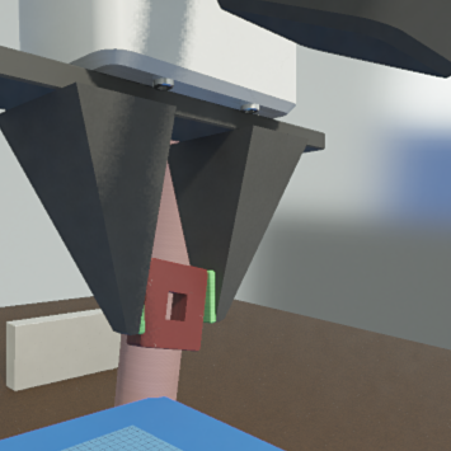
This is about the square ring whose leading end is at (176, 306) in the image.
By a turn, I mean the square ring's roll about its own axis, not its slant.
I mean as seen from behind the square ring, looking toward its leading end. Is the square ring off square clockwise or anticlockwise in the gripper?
anticlockwise
